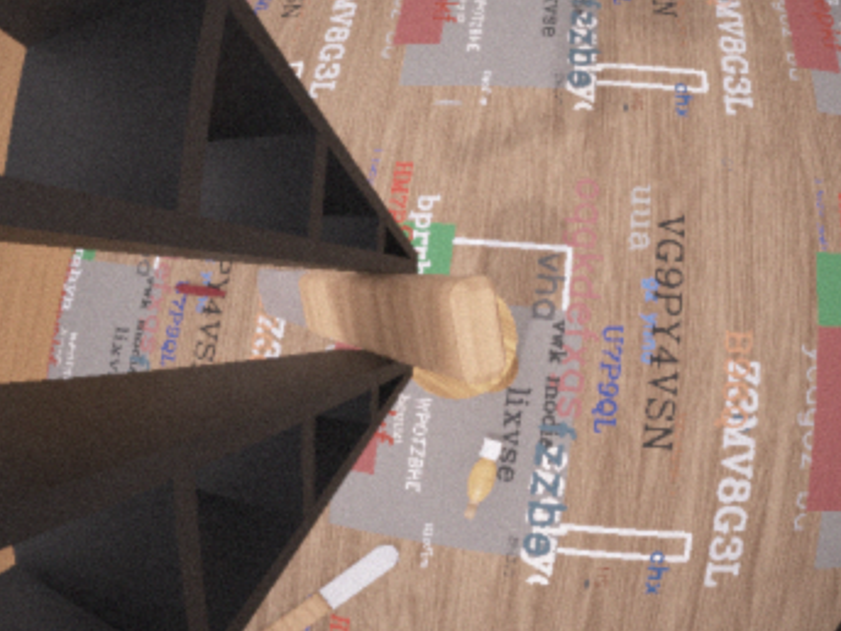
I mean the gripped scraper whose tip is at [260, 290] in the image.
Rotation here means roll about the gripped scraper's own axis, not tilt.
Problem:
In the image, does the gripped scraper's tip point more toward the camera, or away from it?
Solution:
Away
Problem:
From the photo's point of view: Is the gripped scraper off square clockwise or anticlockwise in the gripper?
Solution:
Anticlockwise
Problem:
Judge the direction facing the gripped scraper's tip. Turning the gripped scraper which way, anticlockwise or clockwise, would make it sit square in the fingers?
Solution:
Anticlockwise
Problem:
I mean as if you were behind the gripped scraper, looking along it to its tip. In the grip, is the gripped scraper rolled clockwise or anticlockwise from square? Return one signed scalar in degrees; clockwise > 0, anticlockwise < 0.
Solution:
-15
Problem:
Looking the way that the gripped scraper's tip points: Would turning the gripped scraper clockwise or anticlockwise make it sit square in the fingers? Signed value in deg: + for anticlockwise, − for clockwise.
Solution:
-15
